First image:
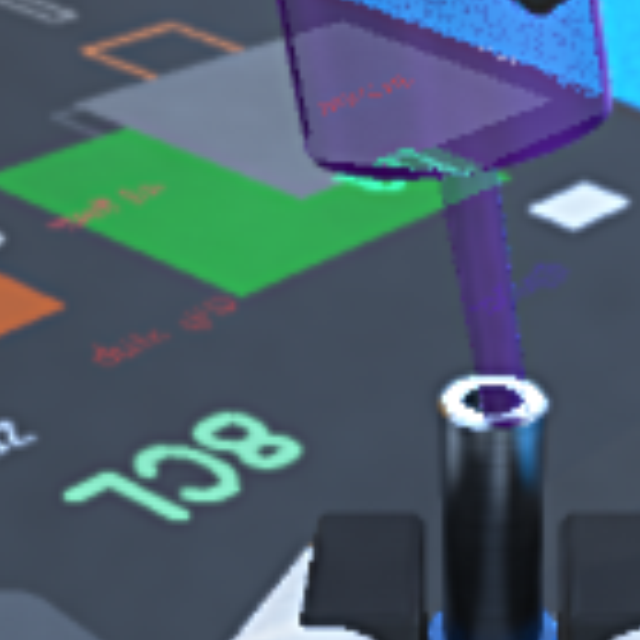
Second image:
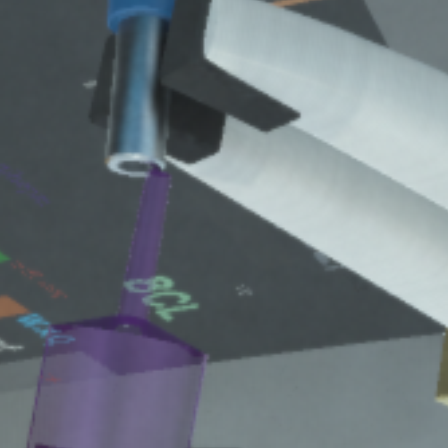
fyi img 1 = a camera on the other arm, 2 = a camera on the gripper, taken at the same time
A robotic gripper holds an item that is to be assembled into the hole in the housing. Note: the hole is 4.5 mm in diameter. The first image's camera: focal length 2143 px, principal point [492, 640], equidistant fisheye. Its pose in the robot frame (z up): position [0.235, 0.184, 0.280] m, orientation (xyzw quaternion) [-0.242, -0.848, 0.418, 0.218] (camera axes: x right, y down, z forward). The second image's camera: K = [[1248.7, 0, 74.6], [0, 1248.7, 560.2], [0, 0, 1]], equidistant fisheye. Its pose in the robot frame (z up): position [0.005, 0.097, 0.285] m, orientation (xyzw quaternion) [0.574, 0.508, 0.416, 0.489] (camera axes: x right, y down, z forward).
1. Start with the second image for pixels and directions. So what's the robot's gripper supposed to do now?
Tilt the item's back end 5 deg right and 7 deg closer to the camera, pivoting on its tip. Shift the item 3 mm left and 1 mm closer to the camera. Then guide it straight in.
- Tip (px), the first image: [506, 415]
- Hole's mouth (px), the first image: [492, 399]
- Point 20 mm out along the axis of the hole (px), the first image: [492, 133]
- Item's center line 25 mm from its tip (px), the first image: [451, 74]
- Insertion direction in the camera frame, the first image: [0.00, 0.82, 0.57]
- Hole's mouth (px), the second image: [134, 166]
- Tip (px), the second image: [159, 173]
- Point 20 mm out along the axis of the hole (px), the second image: [120, 319]
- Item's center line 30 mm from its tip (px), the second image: [116, 405]
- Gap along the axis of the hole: 0 mm
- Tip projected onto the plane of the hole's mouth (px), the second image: [159, 171]
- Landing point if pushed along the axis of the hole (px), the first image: [506, 420]
